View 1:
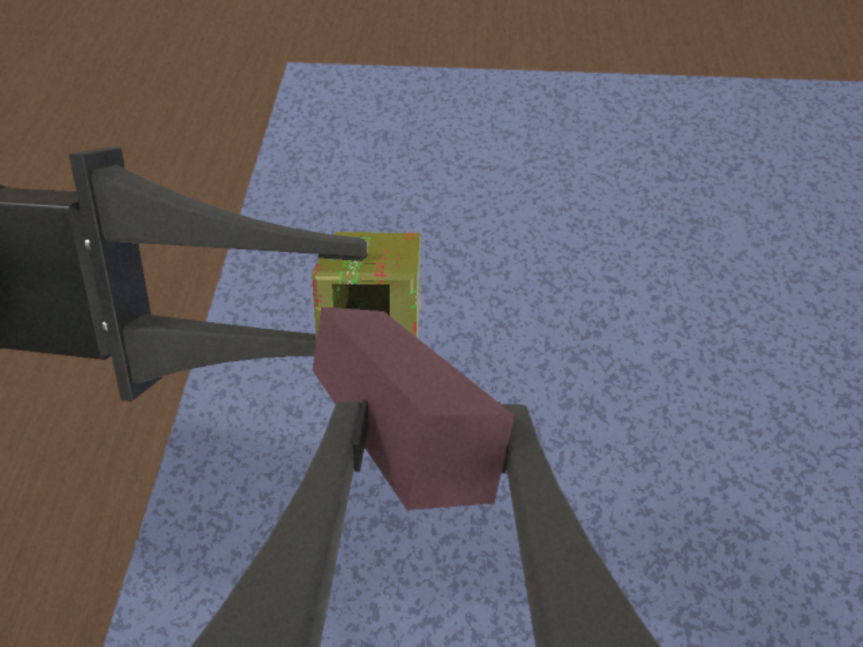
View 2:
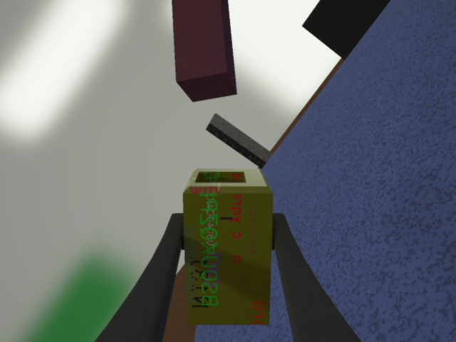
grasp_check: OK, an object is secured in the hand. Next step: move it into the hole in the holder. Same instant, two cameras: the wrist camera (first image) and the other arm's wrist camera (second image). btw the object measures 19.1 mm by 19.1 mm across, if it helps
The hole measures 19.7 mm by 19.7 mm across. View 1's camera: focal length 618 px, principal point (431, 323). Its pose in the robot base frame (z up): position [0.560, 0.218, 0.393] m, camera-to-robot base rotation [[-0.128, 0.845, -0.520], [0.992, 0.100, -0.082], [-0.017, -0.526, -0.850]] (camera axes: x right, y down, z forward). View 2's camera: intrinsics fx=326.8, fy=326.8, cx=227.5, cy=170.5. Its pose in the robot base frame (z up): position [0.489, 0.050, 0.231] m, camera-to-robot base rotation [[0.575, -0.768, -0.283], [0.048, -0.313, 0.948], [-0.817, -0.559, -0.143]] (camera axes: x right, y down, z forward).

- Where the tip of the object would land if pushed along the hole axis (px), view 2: (209, 176)
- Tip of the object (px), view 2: (208, 88)
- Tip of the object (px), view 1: (348, 340)
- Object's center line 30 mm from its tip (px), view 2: (203, 20)
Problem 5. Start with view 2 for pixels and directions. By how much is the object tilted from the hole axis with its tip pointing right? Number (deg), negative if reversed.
4
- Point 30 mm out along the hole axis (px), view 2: (220, 101)
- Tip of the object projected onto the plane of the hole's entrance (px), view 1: (361, 298)
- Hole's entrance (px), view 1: (361, 310)
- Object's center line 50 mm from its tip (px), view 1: (413, 410)
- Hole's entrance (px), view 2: (221, 176)
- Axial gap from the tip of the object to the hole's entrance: 35 mm
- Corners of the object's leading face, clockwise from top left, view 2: (175, 81), (226, 72), (237, 94), (192, 102)
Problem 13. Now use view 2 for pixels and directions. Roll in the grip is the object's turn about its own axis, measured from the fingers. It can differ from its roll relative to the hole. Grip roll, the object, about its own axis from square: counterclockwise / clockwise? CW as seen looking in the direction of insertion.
Clockwise
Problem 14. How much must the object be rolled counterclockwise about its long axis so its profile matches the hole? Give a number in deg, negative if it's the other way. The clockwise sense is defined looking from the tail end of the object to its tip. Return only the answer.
12
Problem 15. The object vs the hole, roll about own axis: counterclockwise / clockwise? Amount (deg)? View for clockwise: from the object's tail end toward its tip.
Clockwise, 12°
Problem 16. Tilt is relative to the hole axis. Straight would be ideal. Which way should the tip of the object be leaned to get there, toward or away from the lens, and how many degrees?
Away from the lens, 24°
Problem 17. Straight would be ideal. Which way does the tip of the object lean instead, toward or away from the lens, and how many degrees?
Toward the lens, 24°
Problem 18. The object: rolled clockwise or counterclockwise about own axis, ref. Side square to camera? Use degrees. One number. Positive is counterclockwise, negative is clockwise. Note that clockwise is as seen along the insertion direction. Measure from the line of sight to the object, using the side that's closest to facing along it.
-14
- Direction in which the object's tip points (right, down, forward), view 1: [-0.41, -0.29, 0.87]
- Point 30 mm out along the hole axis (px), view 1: (350, 347)
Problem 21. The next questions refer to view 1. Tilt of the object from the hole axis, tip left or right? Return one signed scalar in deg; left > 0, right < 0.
22
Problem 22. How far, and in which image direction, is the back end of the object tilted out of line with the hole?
22° to the right
